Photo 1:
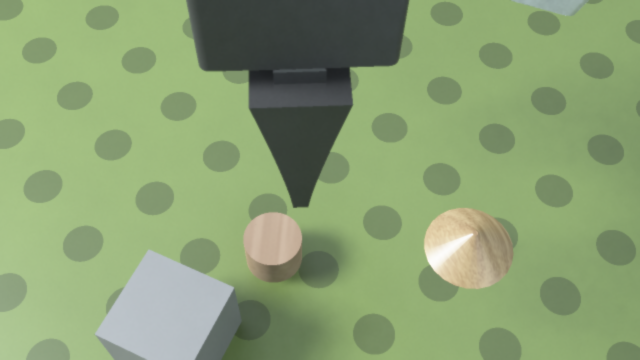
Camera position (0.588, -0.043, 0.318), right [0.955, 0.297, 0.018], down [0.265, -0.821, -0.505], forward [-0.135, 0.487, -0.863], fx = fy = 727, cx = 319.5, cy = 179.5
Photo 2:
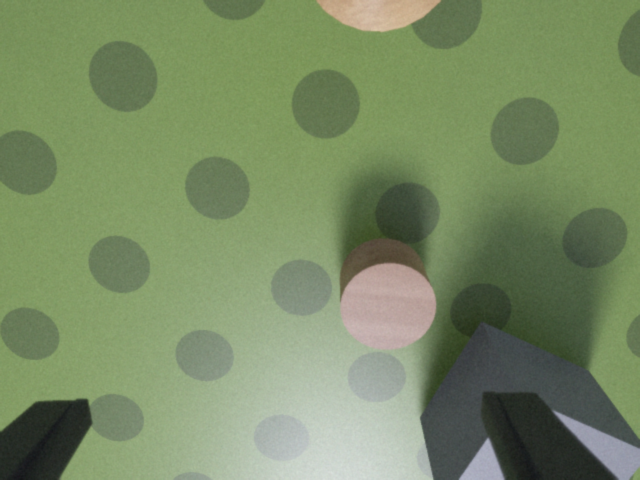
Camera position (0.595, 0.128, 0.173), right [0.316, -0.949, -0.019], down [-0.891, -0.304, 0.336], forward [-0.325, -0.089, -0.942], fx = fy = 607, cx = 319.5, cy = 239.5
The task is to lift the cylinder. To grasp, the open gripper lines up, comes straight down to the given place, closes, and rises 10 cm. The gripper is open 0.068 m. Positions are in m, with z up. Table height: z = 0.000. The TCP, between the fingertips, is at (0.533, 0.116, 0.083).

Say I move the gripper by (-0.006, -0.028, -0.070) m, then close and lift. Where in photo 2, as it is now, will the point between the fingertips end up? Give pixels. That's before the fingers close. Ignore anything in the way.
(388, 305)

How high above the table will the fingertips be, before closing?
0.013 m

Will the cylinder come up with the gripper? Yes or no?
Yes
